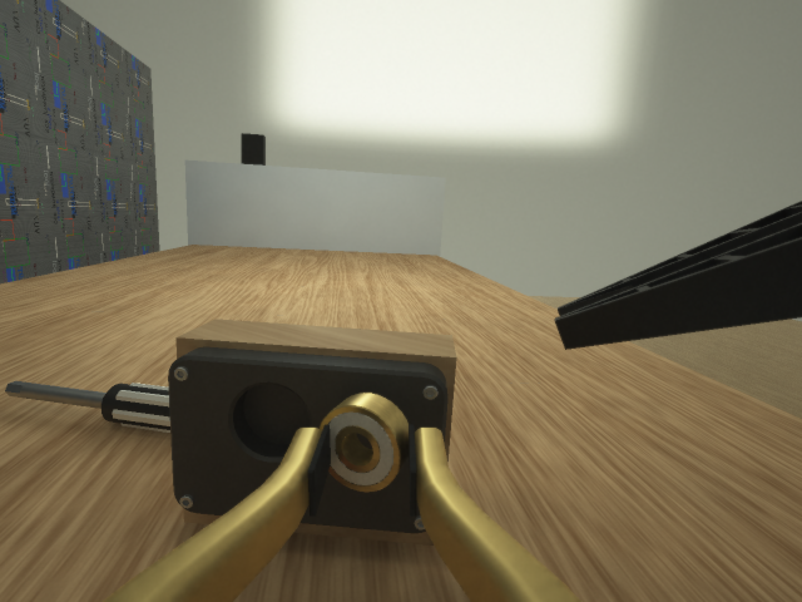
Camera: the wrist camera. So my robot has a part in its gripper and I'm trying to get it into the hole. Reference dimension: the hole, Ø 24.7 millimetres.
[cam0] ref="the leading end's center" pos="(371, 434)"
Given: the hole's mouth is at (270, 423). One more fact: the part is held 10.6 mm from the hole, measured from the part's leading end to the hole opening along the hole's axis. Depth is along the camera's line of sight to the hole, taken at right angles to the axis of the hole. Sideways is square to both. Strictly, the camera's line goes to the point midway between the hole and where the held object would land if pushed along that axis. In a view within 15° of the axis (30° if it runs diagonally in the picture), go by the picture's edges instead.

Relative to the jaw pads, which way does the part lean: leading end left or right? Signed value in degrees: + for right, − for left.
+20
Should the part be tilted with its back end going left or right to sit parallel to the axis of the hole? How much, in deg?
15° right
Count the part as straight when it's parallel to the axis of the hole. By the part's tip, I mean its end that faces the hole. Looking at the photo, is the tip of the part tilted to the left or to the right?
To the right.
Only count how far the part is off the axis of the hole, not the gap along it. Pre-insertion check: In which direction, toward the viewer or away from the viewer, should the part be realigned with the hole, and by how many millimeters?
Away from the viewer, 18.0 mm
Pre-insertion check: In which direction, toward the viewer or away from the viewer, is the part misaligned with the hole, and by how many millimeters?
Toward the viewer, 18.0 mm
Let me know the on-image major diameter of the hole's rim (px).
79
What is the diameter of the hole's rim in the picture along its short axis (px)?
71
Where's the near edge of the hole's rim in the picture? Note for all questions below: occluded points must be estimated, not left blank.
(286, 390)
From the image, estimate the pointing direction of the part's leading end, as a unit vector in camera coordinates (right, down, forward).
[0.34, -0.16, 0.93]
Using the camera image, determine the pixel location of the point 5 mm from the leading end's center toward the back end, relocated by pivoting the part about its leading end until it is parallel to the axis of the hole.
(368, 442)
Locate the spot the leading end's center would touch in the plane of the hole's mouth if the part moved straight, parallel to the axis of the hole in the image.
(375, 417)
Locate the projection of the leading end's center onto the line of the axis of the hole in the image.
(256, 439)
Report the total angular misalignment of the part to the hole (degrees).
16
